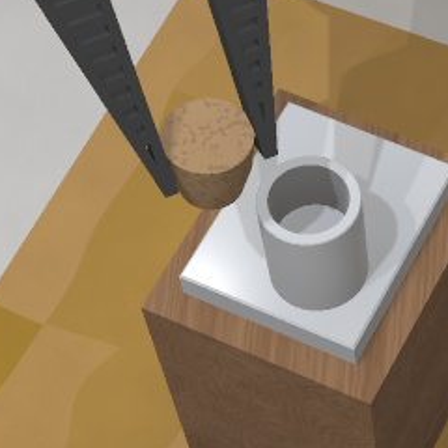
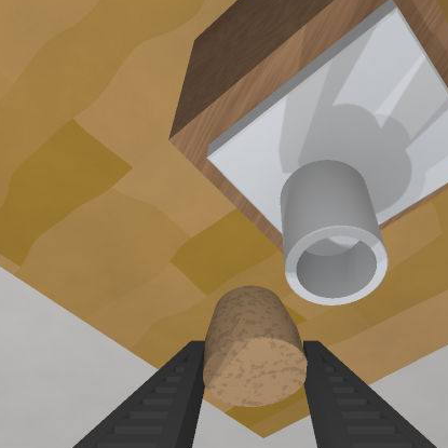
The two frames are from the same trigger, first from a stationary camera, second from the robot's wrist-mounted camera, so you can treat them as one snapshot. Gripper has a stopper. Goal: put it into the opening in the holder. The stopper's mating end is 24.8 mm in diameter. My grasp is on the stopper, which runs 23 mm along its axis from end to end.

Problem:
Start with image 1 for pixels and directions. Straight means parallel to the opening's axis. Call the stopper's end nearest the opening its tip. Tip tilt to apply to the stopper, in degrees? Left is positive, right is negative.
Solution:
-5°
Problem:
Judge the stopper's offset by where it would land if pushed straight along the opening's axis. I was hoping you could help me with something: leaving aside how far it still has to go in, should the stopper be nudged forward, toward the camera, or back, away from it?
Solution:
back
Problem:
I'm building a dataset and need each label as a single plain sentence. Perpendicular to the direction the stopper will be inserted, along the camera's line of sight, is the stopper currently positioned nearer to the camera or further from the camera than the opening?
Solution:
It is positioned nearer to the camera.
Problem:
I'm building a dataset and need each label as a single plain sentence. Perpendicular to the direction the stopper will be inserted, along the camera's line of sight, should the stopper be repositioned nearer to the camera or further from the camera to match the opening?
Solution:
It should be repositioned further from the camera.
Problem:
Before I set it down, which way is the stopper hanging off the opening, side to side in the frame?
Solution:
Left
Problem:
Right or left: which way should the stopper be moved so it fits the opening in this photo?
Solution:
right
